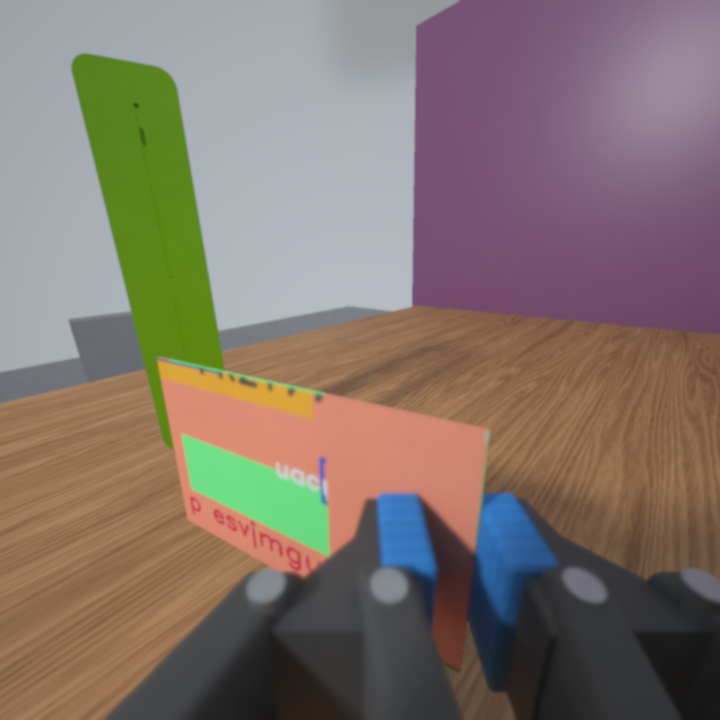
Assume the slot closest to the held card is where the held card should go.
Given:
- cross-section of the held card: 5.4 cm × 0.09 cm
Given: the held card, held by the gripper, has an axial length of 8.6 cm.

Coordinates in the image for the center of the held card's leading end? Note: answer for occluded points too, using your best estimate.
(174, 444)
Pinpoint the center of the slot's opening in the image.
(188, 361)
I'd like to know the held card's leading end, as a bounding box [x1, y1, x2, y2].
[157, 361, 189, 515]
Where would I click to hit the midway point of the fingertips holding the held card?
(440, 548)
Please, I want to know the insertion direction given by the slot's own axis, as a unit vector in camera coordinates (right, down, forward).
[-0.46, -0.26, 0.85]
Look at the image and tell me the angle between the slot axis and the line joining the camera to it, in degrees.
15°
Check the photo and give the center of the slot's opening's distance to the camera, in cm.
14.9 cm
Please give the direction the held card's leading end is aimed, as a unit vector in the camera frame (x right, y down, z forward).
[-0.88, -0.14, 0.46]
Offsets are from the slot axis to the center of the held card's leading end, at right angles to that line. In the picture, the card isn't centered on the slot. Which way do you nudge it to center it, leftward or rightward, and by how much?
Rightward, 4.8 mm
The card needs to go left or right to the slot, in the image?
Right
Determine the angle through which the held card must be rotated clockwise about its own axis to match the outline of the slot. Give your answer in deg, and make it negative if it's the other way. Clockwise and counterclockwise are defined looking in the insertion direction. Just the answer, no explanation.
-2
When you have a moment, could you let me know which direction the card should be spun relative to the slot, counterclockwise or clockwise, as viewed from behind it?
Counterclockwise
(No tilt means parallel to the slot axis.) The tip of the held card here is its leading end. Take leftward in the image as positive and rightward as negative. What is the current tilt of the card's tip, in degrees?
33°
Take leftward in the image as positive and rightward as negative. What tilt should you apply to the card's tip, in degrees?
-33°
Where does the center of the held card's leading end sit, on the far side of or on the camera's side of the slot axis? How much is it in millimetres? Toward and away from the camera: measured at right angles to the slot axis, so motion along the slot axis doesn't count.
far side, 13.9 mm
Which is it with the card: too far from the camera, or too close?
Too far from the camera, 13.9 mm.
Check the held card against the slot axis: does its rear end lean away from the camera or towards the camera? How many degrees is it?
towards, 5°
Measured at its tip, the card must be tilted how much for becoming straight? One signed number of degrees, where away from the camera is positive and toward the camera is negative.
-5°
